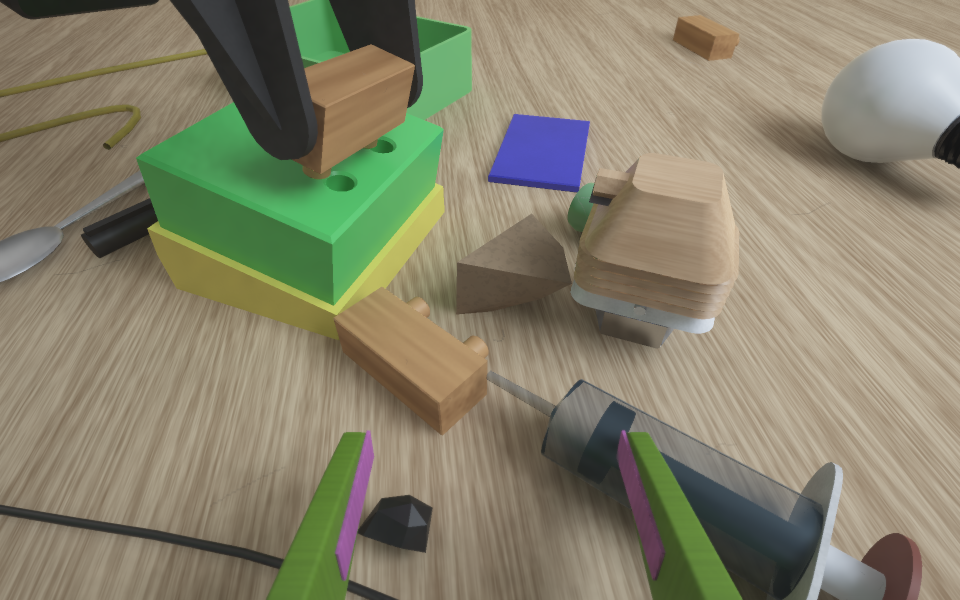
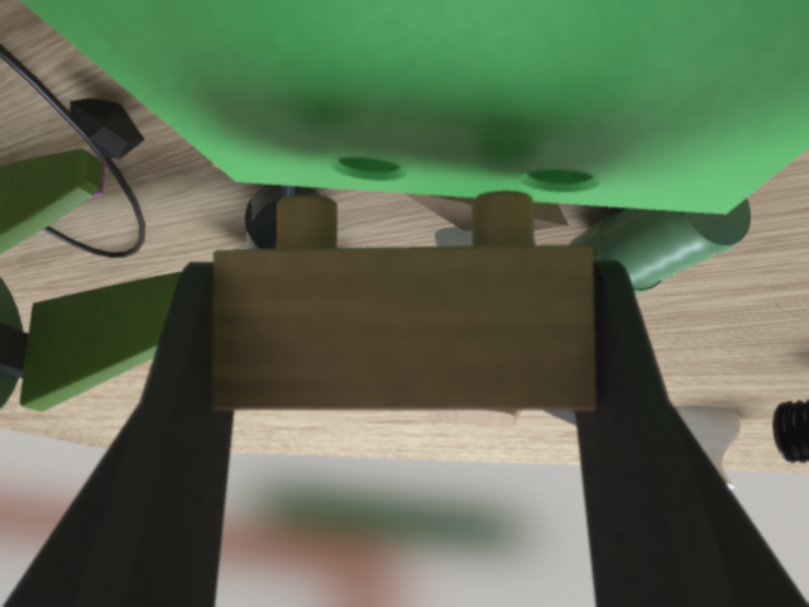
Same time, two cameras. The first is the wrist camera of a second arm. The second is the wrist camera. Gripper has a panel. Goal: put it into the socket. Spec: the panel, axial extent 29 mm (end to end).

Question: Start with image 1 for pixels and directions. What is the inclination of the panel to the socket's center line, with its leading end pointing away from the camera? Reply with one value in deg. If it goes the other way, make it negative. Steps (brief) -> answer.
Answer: Leading end at (342, 157)
20 mm back along its center line: (348, 99)
If it were straight, that would be at (341, 100)
The difference has a component of 2.0 px further from the camera
At about 1.7 px/mm, that's 2.0 / 1.7 = 1.2 mm
Its back end leans asin(1.2 / 20) = 3° that way, so its leading end points nearer to the camera
Answer: -3
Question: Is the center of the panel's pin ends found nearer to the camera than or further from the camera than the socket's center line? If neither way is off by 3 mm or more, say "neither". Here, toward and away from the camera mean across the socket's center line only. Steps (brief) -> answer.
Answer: Image 1: leading end at (342, 157), socket at (361, 161)
Image 2: leading end at (404, 198), socket at (462, 175)
Let g be the gap along the axis, d the offset away from image 1's camera, and s the offset to the right in image 1
s ≈ -6.4 mm
In image 1 it looks 0.9 mm out along the axis: 0.82 g + 0.57 d + 0.01 s = 0.9
In image 2 it looks 3.8 mm out along the axis: 0.96 g - 0.16 d + 0.23 s = 3.8
Solving: g = 4.7 mm, d = -5.0 mm
Answer: nearer
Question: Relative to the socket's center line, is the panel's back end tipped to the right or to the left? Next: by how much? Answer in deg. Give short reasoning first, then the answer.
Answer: Leading end at (342, 157)
20 mm back along its center line: (348, 99)
If it were straight, that would be at (341, 100)
The difference has a component of 6.3 px to the right
At about 3.46 px/mm, that's 6.3 / 3.46 = 1.8 mm
Its back end leans asin(1.8 / 20) = 5° that way, so its leading end points to the left
Answer: right, 5°
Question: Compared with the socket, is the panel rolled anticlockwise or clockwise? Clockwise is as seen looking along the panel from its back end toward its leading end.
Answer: clockwise
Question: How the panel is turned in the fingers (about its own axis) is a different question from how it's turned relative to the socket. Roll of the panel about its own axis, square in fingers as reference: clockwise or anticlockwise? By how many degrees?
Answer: anticlockwise, 4°
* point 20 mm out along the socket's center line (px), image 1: (363, 108)
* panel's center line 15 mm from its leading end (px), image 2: (404, 306)
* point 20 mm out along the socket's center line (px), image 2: (449, 315)
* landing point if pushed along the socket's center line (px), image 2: (407, 165)
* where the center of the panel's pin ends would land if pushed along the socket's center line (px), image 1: (342, 168)
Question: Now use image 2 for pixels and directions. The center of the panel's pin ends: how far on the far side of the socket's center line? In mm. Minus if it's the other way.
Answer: -2.2
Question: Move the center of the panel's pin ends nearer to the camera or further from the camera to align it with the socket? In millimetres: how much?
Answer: further, 2.2 mm
